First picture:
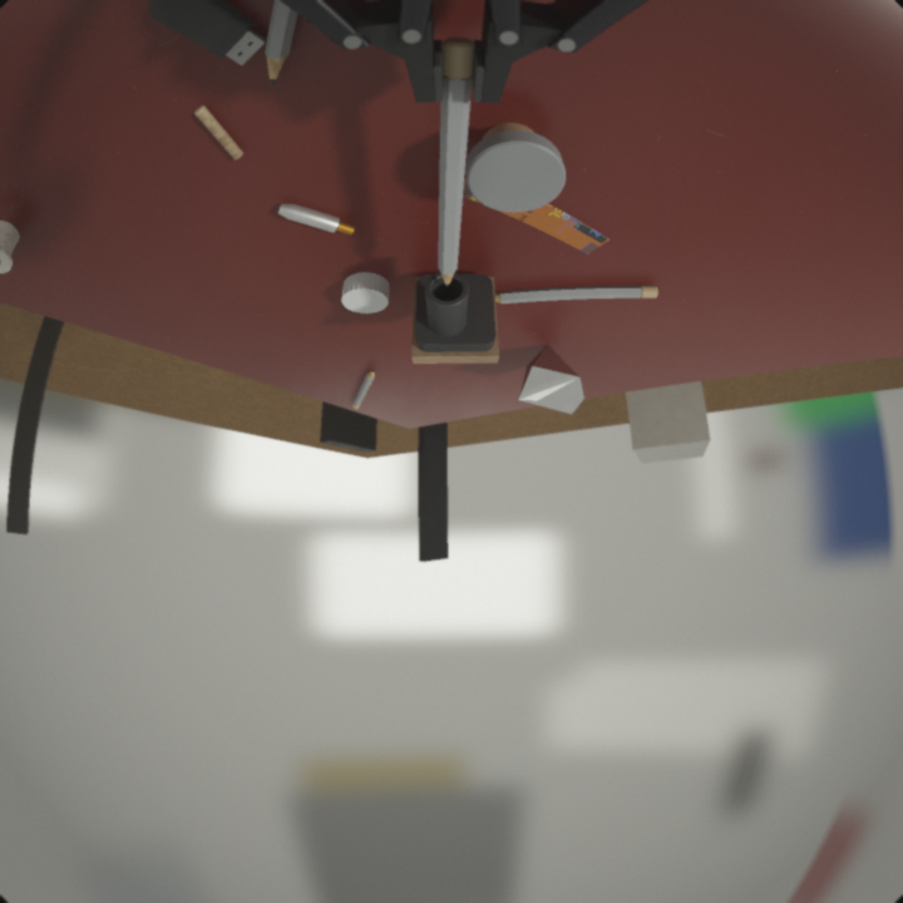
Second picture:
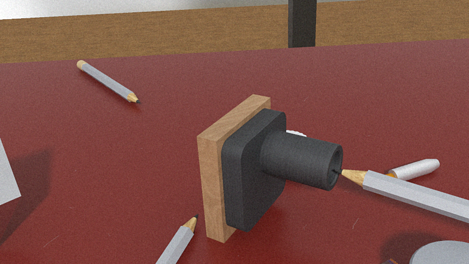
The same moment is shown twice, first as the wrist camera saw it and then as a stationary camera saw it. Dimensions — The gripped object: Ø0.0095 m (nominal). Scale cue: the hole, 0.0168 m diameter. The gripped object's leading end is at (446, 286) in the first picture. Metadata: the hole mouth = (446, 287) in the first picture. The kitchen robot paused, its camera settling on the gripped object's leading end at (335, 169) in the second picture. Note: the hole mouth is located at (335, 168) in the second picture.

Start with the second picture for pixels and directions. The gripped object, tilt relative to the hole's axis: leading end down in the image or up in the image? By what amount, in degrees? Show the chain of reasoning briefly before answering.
Leading end at (335, 169)
50 mm back along its center line: (440, 202)
If it were straight, that would be at (442, 197)
The difference has a component of 5.6 px down in the image
At about 2.25 px/mm, that's 5.6 / 2.25 = 2.5 mm
Its rear end leans asin(2.5 / 50) = 3° that way, so its leading end points up in the image
Answer: Up, 3°
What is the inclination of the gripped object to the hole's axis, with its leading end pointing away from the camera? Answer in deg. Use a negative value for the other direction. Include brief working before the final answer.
If it were straight, the gripped object would be seen about 75° from end-on
It's seen about 75° from end-on
Its rear end leans 75 - 75 = 0°
Answer: 0
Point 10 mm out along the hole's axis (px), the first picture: (446, 277)
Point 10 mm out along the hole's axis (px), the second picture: (354, 173)
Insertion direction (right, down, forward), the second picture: [-0.86, -0.21, 0.47]
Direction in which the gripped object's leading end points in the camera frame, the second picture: [-0.85, -0.26, 0.47]
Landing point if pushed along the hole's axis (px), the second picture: (334, 169)
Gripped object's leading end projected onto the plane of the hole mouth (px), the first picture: (446, 286)
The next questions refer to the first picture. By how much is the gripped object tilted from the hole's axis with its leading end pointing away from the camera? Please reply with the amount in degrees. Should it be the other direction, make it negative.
-2
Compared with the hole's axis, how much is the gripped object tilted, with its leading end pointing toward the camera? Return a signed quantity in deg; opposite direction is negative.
2
